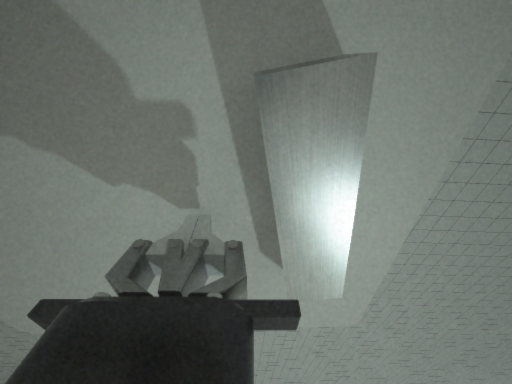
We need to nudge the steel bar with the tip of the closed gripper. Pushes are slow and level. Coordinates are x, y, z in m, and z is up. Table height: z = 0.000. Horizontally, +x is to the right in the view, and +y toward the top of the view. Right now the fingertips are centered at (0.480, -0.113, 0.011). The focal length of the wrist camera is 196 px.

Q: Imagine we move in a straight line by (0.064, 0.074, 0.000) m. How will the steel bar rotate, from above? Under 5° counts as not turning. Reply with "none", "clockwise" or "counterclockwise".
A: clockwise
